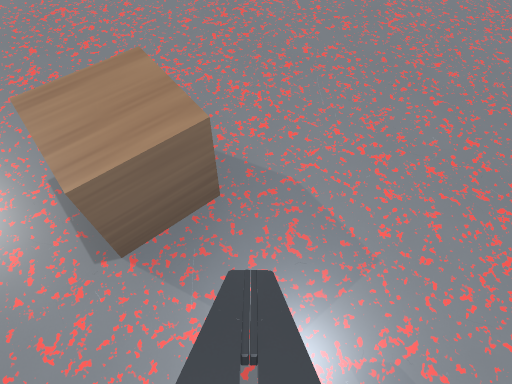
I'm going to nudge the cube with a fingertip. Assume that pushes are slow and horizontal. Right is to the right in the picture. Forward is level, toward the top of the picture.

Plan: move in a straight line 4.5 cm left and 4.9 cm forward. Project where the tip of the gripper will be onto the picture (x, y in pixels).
(151, 167)

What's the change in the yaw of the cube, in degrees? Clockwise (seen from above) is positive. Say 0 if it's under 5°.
0

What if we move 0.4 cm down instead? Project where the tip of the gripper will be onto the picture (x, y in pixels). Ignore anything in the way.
(250, 276)

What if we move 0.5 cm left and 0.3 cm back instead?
(237, 281)

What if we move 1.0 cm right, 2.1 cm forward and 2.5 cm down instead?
(271, 248)

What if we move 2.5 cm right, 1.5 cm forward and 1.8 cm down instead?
(307, 254)
